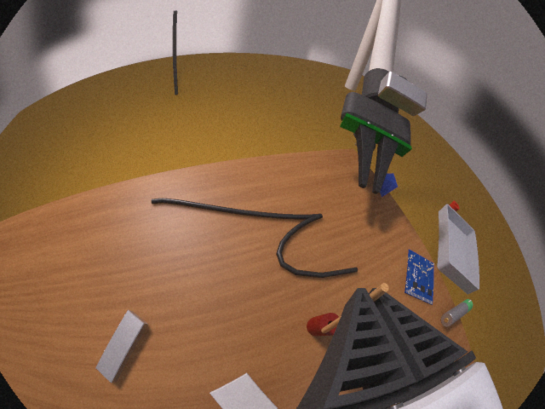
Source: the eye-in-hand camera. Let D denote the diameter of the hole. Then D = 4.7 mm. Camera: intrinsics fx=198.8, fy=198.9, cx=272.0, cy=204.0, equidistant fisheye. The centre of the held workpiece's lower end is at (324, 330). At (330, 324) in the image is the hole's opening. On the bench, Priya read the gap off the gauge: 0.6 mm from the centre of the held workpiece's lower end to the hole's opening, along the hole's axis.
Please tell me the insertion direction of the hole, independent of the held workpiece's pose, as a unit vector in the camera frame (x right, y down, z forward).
[-0.18, 0.59, 0.79]

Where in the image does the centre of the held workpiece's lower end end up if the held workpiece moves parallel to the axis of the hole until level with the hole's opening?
(323, 330)

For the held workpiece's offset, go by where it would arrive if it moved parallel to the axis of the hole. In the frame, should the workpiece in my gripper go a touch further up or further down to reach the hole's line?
up

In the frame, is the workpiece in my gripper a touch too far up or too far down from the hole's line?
down

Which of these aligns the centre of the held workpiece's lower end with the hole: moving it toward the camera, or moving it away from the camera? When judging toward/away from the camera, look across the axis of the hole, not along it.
away

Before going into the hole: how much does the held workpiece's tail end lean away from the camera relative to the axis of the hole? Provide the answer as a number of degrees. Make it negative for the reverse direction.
-0.1

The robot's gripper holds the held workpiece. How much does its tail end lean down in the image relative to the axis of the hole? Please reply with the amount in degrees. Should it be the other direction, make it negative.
-11.6

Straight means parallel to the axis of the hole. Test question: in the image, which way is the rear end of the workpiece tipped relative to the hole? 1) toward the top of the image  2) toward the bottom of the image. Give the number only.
1

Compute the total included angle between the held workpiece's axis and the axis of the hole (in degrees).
11.6°
